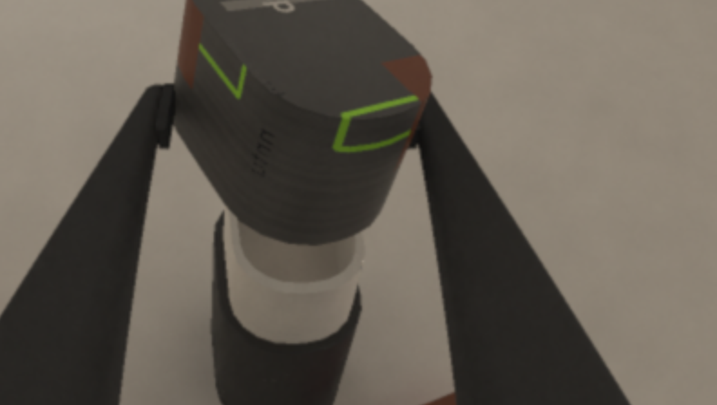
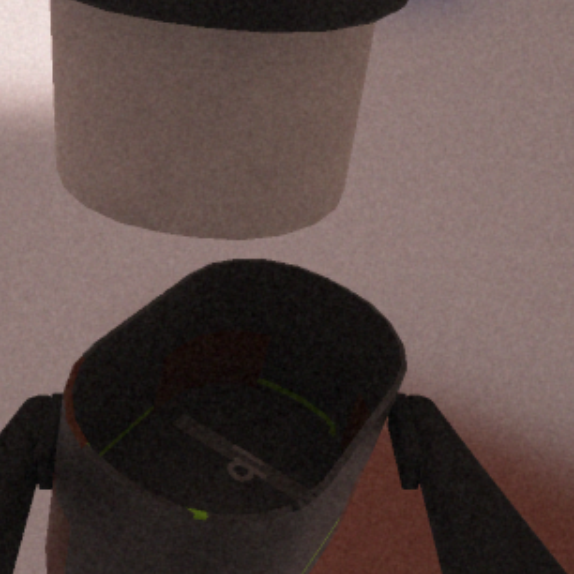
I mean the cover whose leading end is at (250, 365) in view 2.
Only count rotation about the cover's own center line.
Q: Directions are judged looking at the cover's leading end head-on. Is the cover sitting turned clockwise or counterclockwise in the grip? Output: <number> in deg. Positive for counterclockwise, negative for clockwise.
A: -31
